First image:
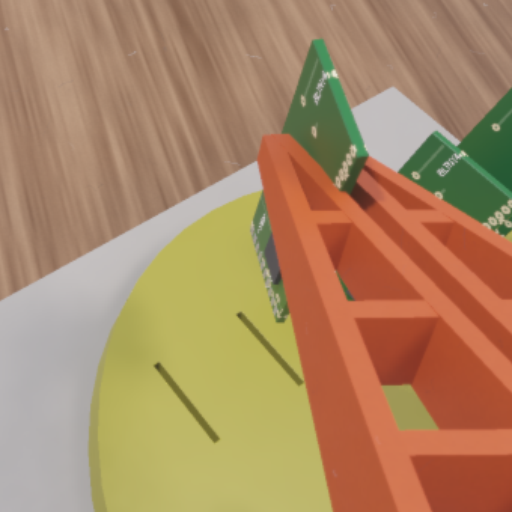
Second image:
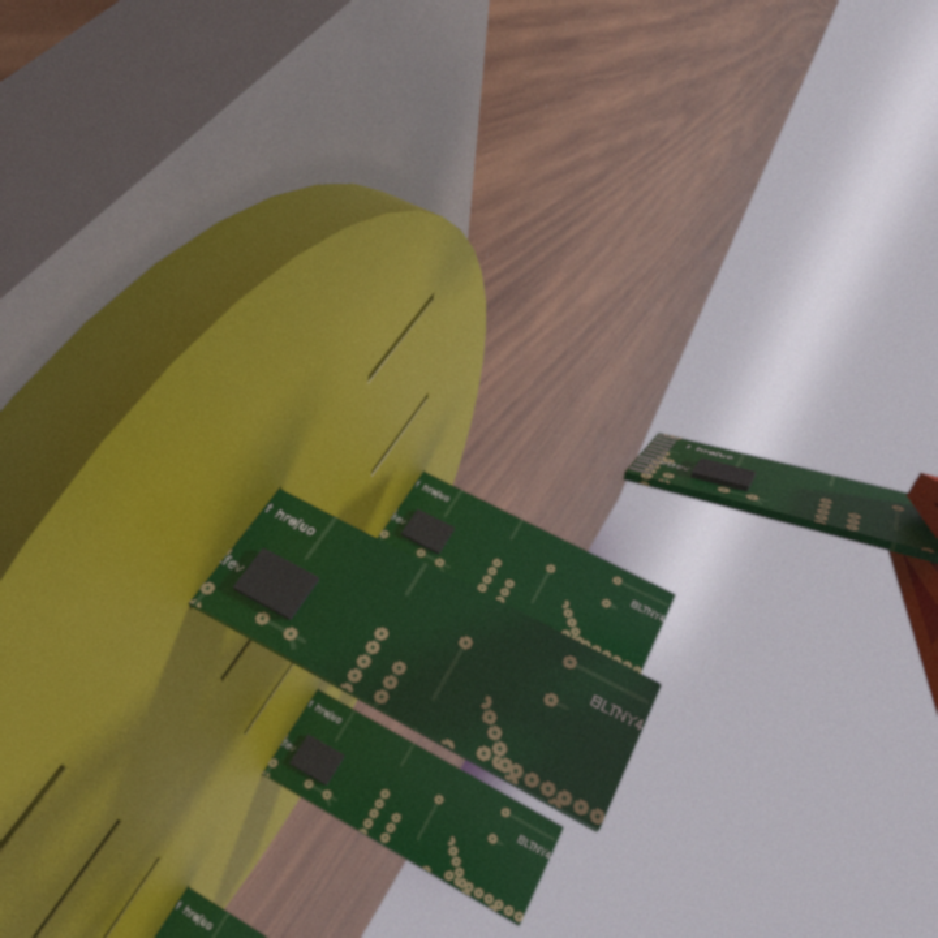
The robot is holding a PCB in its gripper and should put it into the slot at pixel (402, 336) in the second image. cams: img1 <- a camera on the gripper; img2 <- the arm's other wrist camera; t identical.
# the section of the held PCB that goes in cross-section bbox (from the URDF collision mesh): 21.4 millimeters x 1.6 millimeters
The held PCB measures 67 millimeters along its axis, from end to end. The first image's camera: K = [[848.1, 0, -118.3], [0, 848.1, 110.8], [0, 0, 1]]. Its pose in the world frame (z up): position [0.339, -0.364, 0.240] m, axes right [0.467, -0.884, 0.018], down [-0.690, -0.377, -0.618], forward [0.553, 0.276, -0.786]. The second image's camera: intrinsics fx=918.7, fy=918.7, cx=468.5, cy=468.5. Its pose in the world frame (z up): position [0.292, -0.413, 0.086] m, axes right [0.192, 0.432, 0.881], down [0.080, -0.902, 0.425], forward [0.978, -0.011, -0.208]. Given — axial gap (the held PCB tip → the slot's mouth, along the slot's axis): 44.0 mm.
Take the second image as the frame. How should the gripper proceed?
Tilt the PCB's tail end 10.3° down in the image and 8.6° farther from the camera, pivoting on its tip. Roll it 29.4° counterclockwise, as seen from its tail end. Shift the PCB 1 mm up in the image and 13 mm closer to the camera. Then slide it straight in.

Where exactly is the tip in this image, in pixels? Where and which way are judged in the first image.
x=266, y=274

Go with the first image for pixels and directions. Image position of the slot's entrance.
x=186, y=401

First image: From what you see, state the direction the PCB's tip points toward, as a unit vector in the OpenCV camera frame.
[0.20, 0.55, 0.81]

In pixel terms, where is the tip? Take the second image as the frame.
x=641, y=454

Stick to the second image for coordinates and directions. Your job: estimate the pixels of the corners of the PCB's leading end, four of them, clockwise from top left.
x=657, y=432, x=656, y=440, x=622, y=479, x=624, y=471

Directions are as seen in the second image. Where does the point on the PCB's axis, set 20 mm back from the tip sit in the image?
x=757, y=484

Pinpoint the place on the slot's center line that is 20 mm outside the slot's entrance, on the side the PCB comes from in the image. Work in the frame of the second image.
x=507, y=384

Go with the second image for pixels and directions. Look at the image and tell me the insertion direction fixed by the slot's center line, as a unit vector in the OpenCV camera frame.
[-0.88, -0.42, 0.21]

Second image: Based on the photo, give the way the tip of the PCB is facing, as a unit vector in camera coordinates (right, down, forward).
[-0.90, -0.25, 0.36]

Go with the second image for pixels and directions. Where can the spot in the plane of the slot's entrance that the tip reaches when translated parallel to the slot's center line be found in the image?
x=420, y=353

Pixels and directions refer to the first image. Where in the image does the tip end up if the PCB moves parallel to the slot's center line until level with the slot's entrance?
x=201, y=355
